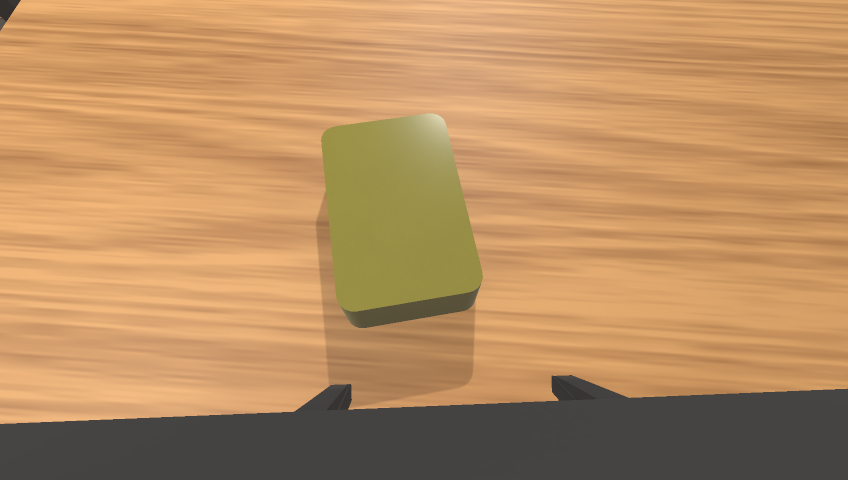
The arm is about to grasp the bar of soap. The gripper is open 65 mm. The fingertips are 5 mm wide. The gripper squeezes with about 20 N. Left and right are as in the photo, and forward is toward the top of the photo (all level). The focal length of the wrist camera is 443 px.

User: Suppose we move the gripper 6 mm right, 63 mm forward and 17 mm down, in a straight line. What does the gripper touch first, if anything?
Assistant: The bar of soap

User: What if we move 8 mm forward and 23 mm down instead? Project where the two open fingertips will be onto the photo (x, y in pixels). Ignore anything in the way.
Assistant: [361, 377] and [533, 370]

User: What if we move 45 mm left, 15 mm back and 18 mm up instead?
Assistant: [173, 444] and [412, 434]

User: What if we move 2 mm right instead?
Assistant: [357, 392] and [557, 383]

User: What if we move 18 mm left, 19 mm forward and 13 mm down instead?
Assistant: [311, 342] and [487, 335]
